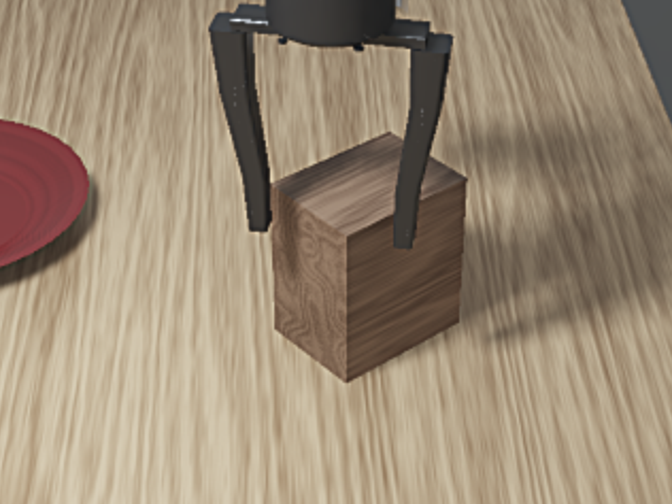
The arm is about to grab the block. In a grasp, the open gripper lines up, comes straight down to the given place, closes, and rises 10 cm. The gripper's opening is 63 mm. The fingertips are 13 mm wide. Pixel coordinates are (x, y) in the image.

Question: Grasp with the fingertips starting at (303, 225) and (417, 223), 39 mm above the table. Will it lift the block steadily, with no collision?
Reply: No.
